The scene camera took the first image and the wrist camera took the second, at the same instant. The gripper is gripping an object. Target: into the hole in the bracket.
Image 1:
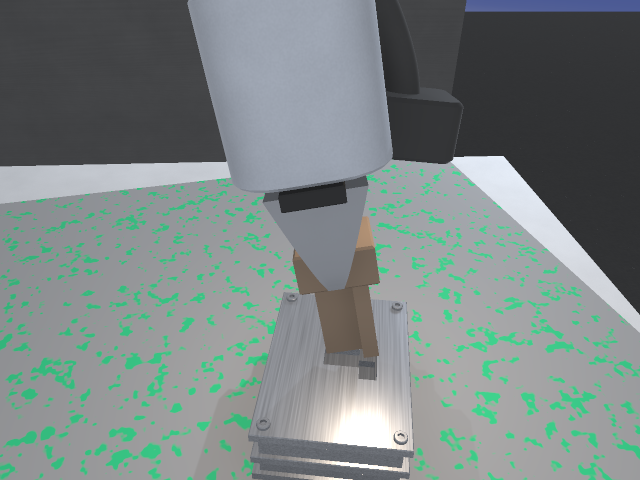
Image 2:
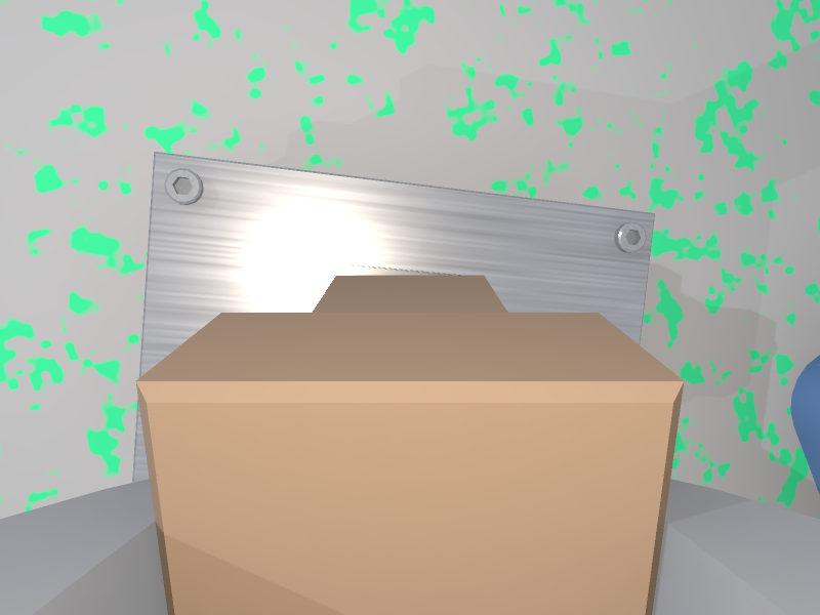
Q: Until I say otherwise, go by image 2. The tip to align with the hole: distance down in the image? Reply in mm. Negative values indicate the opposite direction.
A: 0.0
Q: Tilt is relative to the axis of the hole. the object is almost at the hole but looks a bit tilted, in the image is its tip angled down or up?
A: its tip is angled up.
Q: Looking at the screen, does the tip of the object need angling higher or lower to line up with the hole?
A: Lower
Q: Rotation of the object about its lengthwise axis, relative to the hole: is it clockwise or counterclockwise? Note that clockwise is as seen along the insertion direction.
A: counterclockwise
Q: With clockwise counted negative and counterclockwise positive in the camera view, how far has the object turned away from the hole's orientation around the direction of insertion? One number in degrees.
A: +6°
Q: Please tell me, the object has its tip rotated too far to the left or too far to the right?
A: Too far to the right.
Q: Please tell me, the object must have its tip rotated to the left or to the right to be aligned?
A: To the left.
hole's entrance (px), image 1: (350, 357)
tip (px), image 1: (351, 343)
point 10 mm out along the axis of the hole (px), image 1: (351, 343)
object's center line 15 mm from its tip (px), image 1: (347, 317)
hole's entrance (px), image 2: (402, 338)
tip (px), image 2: (409, 345)
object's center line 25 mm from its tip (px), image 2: (409, 409)
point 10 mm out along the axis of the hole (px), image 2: (412, 346)
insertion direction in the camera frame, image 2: [-0.17, -0.07, 0.98]
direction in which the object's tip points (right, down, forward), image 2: [0.00, -0.26, 0.97]
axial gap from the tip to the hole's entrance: 9.2 mm
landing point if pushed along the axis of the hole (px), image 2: (401, 338)
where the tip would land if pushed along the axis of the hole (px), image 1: (350, 357)
